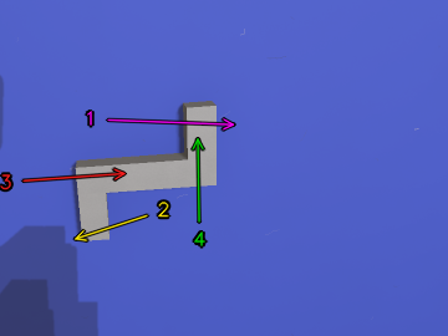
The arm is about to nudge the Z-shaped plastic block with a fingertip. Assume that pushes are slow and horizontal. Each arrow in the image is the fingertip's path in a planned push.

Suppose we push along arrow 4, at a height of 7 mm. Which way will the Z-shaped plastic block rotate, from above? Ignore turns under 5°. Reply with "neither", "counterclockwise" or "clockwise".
counterclockwise
